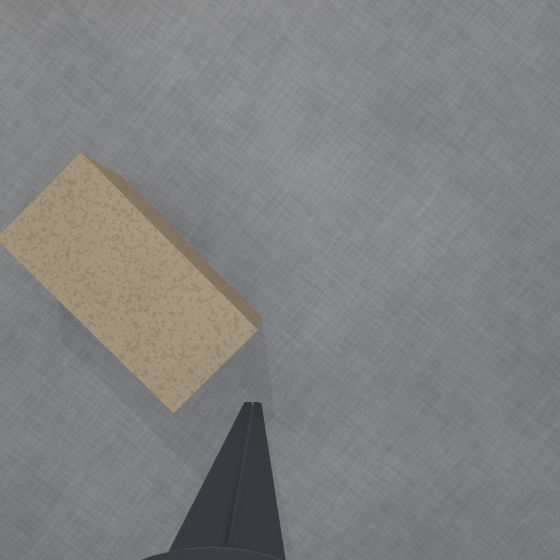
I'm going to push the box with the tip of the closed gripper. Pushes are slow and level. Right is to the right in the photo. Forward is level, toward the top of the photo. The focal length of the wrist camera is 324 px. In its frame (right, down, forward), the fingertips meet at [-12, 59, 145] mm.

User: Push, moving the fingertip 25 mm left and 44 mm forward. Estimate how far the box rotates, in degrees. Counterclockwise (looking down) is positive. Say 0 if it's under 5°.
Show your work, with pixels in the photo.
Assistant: The push goes from [252, 411] to [196, 314].
In the photo, it goes mostly up.
The center of mass is at [144, 282].
The push's line passes right of the center of mass.
Pushing up, right of the center of mass, turns it counterclockwise.
Answer: 7

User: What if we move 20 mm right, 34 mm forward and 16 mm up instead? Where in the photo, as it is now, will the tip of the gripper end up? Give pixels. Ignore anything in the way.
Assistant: [301, 343]

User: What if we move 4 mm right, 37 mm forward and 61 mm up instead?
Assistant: [251, 374]

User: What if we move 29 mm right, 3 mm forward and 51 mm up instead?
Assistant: [339, 476]

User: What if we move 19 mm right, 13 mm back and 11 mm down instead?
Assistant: [294, 427]
